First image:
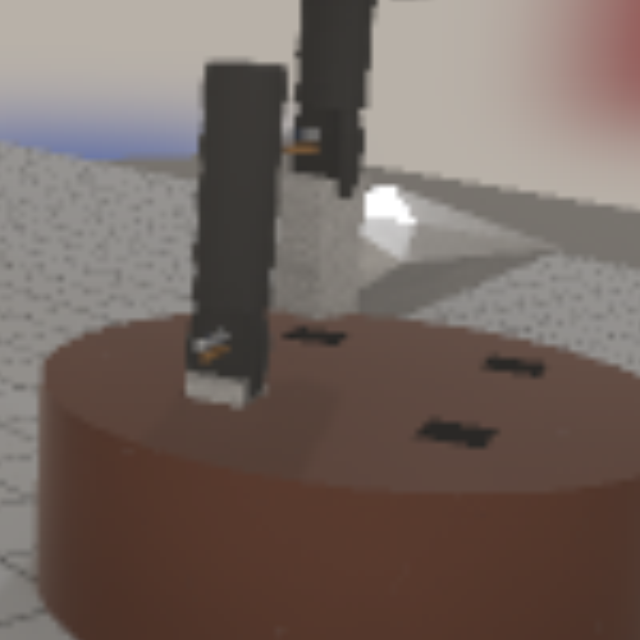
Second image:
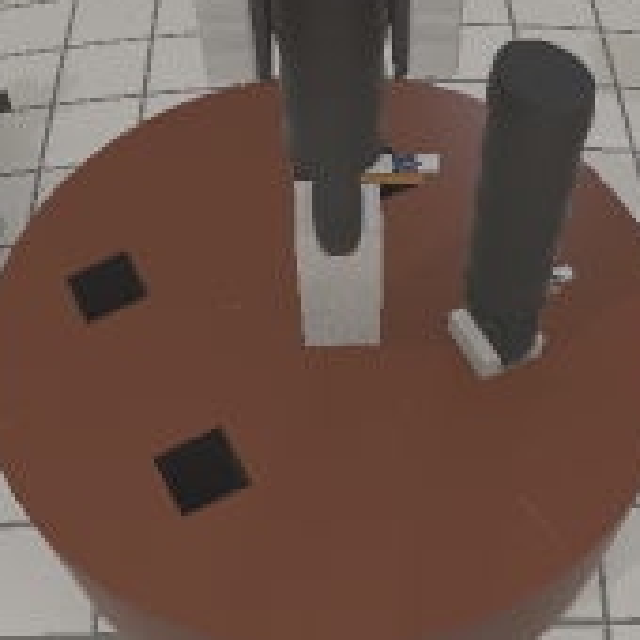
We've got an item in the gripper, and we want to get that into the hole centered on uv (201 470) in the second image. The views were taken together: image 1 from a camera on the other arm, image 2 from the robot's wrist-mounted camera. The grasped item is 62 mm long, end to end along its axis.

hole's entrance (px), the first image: (316, 336)
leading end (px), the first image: (313, 311)
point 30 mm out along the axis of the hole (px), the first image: (330, 153)
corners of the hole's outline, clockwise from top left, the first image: (280, 337), (298, 326), (351, 334), (334, 345)
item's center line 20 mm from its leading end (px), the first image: (324, 175)
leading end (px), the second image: (341, 316)
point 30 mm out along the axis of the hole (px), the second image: (156, 329)
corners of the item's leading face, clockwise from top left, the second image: (306, 290), (375, 288), (378, 344), (307, 346)
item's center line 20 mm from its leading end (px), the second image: (337, 205)
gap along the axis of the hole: 9 mm
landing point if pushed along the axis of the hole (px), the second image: (343, 358)
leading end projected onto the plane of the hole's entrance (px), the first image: (308, 371)
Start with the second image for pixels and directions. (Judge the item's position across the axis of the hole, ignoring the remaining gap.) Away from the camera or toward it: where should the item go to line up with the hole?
Toward it
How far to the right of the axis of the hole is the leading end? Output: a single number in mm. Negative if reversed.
19
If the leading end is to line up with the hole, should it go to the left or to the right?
left
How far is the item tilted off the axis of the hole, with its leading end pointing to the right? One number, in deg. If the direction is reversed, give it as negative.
0
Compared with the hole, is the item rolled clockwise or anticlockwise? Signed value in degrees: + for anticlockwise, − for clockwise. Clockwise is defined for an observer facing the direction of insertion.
-26
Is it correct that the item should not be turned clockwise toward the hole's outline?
Yes
